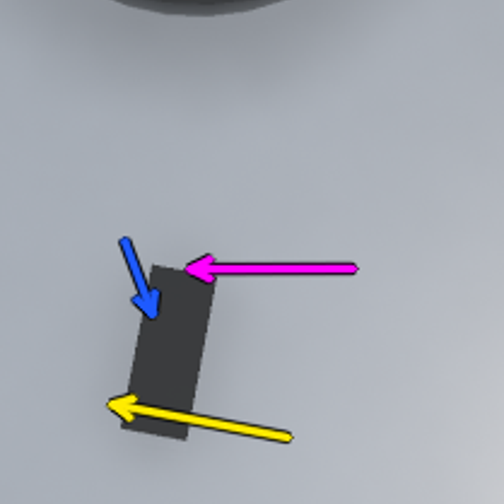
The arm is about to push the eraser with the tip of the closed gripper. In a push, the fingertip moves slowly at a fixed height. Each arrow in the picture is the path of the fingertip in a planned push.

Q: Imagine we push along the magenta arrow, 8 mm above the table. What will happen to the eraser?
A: It slides, and turns counterclockwise by about 20° (seen from above).

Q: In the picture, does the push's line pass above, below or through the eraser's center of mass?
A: Above it

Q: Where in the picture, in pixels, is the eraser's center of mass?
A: (168, 353)

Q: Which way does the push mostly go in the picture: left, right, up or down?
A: left

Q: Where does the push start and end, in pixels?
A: From (353, 268) to (190, 269)
